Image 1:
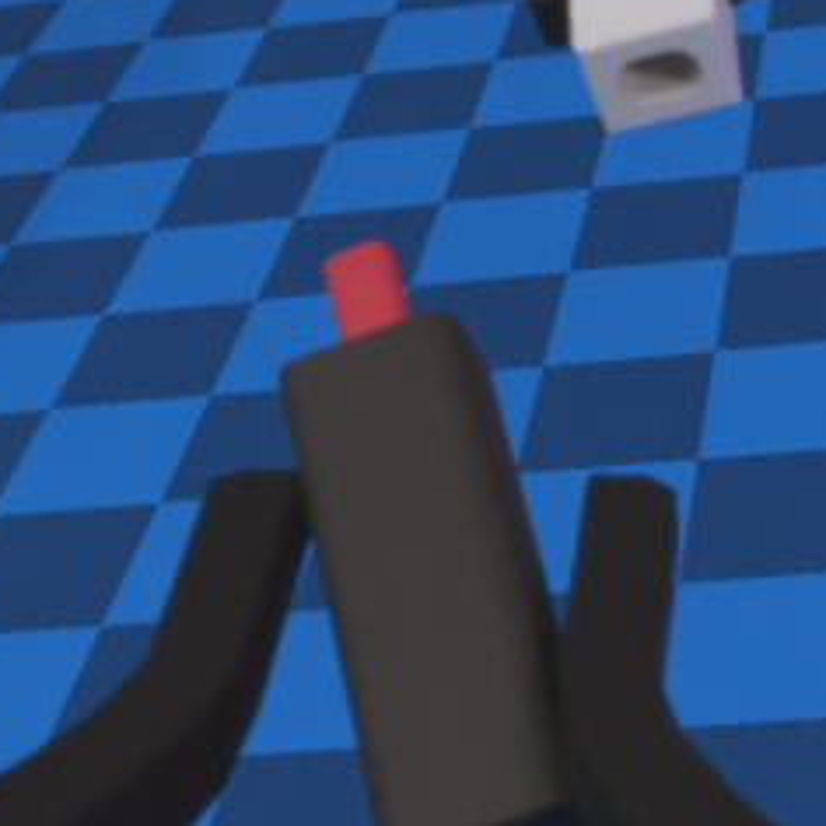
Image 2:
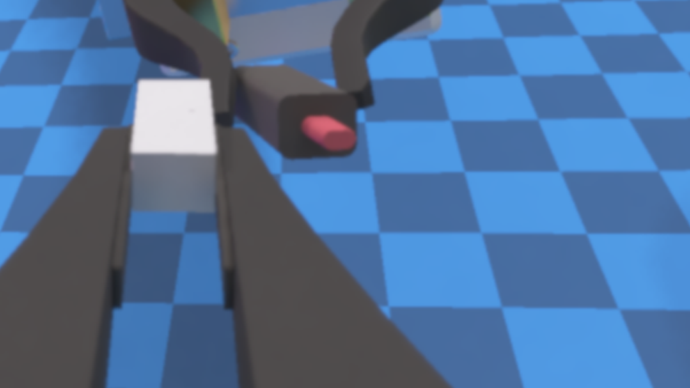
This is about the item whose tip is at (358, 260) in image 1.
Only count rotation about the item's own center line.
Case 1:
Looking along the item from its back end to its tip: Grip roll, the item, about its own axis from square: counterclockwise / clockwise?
counterclockwise
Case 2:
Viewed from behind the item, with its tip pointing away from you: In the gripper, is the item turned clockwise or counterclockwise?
counterclockwise
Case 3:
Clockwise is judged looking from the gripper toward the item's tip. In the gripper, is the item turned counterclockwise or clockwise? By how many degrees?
counterclockwise, 10 degrees
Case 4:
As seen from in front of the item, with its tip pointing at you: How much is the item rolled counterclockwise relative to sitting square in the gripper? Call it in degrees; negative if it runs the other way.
-10
